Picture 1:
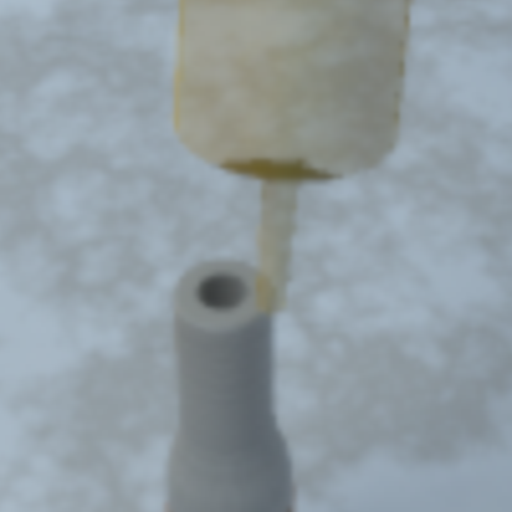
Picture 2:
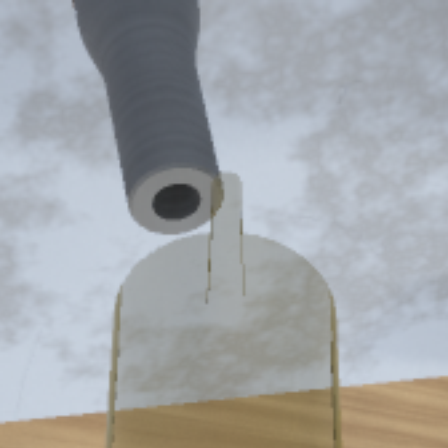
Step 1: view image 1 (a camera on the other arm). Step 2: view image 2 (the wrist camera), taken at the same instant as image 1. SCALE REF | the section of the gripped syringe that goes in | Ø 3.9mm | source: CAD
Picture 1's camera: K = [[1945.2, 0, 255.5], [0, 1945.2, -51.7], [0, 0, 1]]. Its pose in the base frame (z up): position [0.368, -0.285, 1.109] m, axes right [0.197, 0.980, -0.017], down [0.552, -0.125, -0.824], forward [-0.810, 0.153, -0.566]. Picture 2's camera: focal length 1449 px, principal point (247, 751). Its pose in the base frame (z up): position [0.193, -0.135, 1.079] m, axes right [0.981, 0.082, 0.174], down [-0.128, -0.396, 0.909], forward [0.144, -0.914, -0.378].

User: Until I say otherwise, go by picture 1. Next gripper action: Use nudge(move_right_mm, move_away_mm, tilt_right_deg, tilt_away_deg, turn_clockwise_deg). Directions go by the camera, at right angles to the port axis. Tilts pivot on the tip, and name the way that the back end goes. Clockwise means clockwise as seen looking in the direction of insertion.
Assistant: nudge(-5.1, 4.3, -5, -12, 0)

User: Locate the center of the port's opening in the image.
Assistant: (222, 291)

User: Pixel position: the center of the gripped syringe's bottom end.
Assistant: (270, 305)

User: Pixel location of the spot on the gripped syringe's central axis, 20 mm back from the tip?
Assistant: (283, 139)

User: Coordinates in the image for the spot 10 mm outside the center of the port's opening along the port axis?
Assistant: (219, 222)

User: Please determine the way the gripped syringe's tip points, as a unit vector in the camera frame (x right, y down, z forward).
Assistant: [-0.06, 0.92, 0.38]

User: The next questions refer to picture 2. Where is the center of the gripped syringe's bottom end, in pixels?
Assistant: (226, 183)

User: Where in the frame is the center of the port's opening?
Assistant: (176, 202)

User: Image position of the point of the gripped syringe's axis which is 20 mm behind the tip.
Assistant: (225, 311)

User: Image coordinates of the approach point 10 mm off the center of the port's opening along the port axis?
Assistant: (190, 271)

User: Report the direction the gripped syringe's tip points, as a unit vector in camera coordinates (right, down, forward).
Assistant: [0.00, -0.86, 0.51]

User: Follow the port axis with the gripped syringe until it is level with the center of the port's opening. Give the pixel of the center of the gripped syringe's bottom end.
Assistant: (223, 170)

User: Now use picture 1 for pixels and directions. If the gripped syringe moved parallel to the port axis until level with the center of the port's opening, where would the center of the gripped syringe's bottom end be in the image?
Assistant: (270, 318)

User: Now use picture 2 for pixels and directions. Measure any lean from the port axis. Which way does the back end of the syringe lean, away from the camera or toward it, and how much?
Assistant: Toward the camera, 9 degrees.

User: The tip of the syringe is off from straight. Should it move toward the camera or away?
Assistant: toward
